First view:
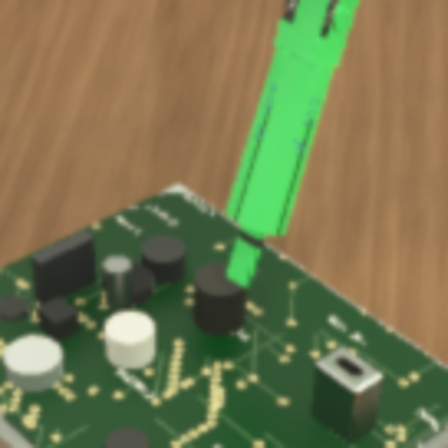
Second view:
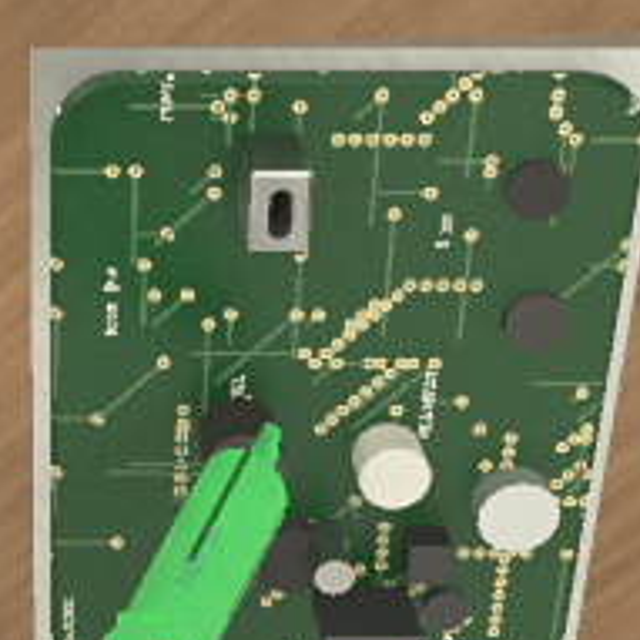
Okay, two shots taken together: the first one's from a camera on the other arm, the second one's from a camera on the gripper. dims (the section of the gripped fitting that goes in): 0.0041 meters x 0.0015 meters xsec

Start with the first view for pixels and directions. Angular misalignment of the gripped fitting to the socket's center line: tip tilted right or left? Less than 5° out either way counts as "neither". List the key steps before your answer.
Tip at (237, 280)
30 mm back along its center line: (302, 66)
If it were straight, that would be at (244, 83)
The difference has a component of 54.9 px right
At about 7.97 px/mm, that's 54.9 / 7.97 = 6.9 mm
Its tail end leans asin(6.9 / 30) = 13° that way, so its tip points left
=> Left
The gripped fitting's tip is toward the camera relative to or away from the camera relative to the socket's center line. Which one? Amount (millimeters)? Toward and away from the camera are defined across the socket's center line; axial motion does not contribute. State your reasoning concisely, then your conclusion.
The first view: tip at (237, 280), socket at (349, 366)
The second view: tip at (270, 441), socket at (280, 214)
Let g be the gap along the axis, d the offset away from the first view's camera, and s the offset to the right in the first view
s ≈ -15.9 mm
In the first view it looks 10.1 mm out along the axis: 0.75 g + 0.65 d + 0.04 s = 10.1
In the second view it looks -6.9 mm across the axis (right is positive): -0.91 d - 0.42 s = -6.9
Solving: g = 1.4 mm, d = 14.9 mm
=> Away, 14.9 mm
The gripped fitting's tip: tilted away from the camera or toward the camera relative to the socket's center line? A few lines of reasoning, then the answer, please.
If it were straight, the gripped fitting would be seen about 52° from end-on
It's seen about 71° from end-on
Its tail end leans 71 - 52 = 19° away from the camera, so its tip points toward the camera
=> Toward
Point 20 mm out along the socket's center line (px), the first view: (364, 240)
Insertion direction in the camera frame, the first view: [-0.03, 0.70, 0.72]
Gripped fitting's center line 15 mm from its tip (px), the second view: (221, 534)
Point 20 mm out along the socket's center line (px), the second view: (313, 319)
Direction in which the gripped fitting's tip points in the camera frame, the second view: [0.39, -0.43, 0.81]
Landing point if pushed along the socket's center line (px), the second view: (269, 433)
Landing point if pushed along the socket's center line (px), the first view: (237, 288)
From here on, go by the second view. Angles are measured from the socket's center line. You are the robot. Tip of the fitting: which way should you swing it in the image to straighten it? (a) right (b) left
b
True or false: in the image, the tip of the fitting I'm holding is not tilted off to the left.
True
